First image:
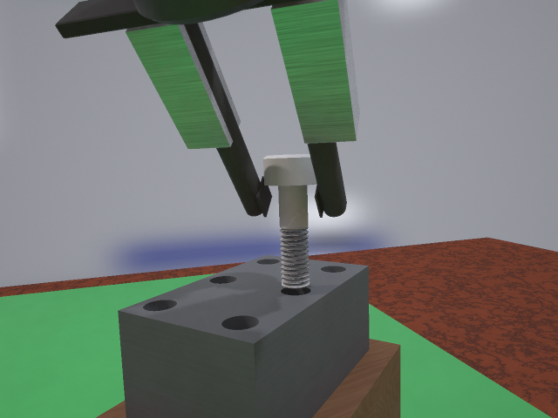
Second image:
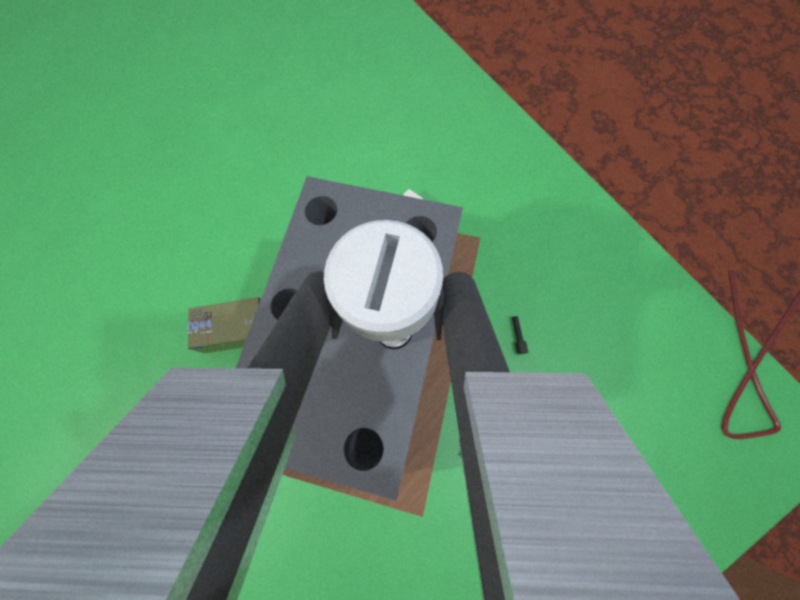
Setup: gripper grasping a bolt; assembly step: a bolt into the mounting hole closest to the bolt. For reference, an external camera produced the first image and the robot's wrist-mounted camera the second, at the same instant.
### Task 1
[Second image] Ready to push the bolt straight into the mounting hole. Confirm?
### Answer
Yes. It's lined up and straight, so guide it straight in.
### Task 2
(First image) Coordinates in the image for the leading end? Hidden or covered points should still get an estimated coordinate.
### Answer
x=295, y=284
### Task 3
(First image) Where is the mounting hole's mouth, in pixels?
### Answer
x=295, y=290
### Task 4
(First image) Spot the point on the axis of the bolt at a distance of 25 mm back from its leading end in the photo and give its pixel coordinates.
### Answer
x=294, y=239
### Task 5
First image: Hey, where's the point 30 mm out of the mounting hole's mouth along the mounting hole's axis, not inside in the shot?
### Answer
x=294, y=236
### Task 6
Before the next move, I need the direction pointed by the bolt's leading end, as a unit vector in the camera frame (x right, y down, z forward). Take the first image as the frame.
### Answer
[0.03, 0.99, 0.11]
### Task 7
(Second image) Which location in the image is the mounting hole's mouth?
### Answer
x=394, y=330
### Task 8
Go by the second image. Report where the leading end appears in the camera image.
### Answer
x=393, y=329
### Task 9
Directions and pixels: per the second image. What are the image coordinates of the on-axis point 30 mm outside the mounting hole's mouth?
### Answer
x=390, y=314
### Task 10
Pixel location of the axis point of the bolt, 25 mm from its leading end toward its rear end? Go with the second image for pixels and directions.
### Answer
x=391, y=315
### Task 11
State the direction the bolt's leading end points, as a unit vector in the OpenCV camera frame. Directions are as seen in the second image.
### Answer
[0.04, 0.29, 0.96]
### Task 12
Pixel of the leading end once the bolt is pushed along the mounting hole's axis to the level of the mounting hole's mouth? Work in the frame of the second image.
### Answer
x=394, y=331
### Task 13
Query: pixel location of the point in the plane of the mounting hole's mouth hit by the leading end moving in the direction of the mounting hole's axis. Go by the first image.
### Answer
x=295, y=290
